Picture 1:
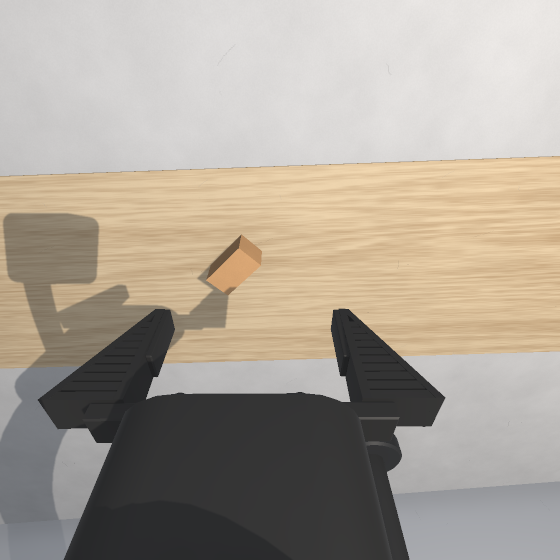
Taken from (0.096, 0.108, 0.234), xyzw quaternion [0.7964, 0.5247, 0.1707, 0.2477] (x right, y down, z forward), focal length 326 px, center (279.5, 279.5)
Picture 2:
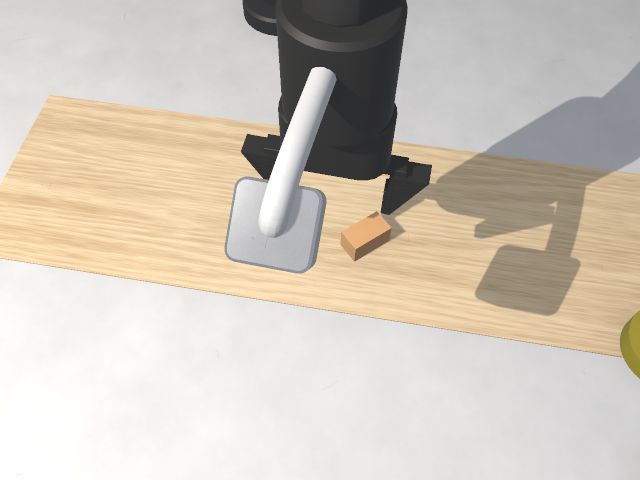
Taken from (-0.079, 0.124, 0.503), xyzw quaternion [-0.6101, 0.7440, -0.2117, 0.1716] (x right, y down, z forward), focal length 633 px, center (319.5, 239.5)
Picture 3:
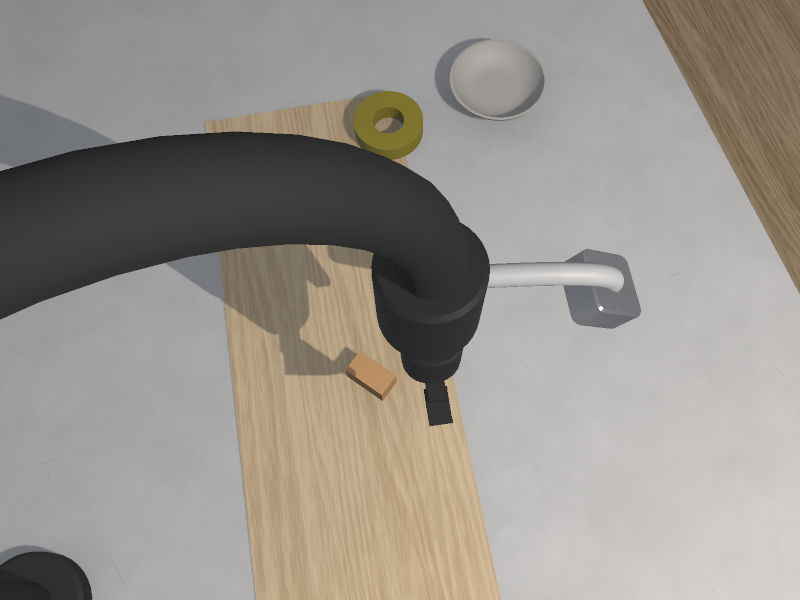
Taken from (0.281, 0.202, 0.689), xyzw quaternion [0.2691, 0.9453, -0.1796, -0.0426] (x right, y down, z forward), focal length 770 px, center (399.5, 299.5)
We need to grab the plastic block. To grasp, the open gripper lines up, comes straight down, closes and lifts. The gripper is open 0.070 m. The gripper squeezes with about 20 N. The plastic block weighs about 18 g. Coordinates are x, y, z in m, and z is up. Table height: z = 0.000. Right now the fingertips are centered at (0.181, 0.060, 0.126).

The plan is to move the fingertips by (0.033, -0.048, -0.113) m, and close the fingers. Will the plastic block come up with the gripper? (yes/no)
yes
